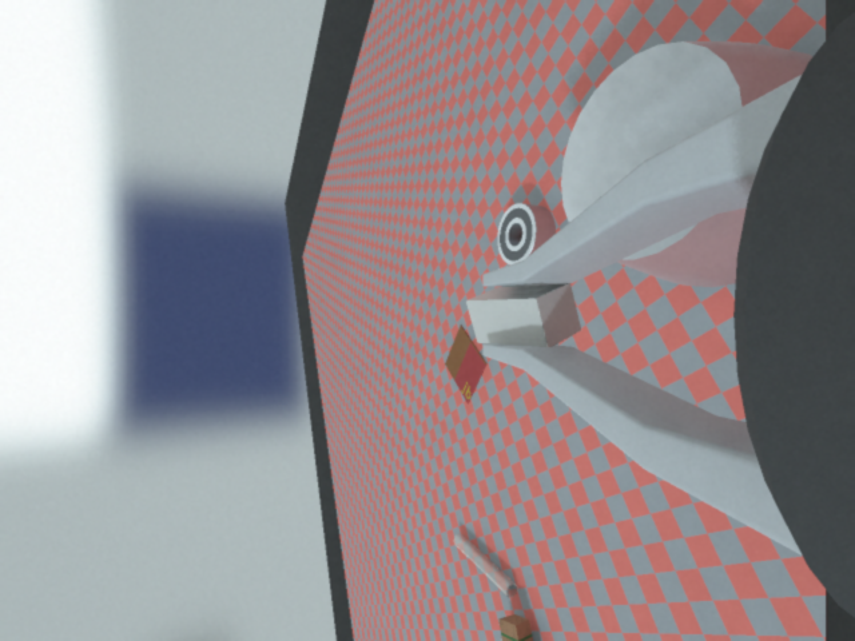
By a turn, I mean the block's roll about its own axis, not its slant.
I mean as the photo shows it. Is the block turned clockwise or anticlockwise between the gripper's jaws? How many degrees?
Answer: anticlockwise, 20°

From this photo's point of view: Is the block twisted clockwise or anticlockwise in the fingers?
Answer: anticlockwise

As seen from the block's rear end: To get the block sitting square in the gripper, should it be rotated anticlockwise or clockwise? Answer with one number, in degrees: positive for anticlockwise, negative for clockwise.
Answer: -20

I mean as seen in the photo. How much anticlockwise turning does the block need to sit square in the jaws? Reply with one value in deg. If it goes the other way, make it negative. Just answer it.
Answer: -20
